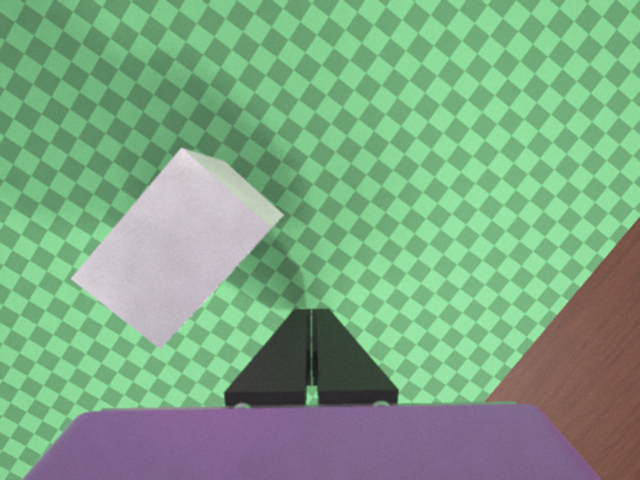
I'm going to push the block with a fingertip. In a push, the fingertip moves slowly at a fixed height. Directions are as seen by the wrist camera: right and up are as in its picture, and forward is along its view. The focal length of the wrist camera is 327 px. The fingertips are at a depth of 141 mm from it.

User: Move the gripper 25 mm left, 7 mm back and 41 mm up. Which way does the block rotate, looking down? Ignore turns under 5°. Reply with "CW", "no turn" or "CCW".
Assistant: CCW

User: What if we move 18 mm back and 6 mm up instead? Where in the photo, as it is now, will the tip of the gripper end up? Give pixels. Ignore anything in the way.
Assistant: (310, 320)

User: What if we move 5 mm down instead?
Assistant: (311, 334)

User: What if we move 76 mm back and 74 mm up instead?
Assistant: (302, 50)
